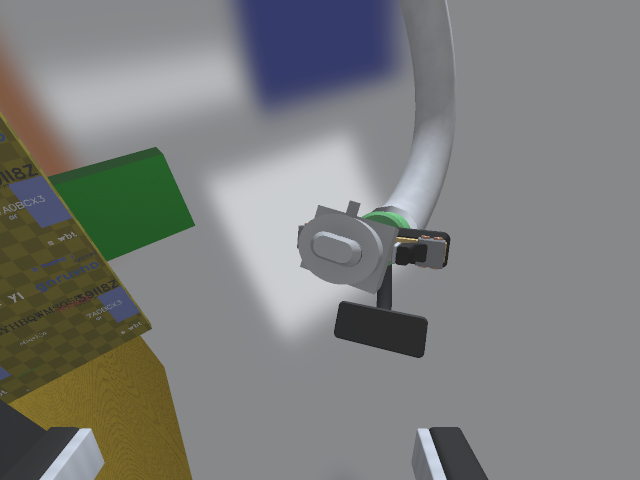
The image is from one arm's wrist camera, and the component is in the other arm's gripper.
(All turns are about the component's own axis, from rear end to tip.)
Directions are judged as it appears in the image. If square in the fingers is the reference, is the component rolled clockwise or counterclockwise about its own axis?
Clockwise
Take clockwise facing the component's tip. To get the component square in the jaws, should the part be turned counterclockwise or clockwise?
Counterclockwise
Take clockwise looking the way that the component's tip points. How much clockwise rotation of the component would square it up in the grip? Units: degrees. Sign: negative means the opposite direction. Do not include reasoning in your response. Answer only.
11
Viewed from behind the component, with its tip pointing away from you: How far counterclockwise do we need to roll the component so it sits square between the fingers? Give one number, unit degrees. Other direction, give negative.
-11
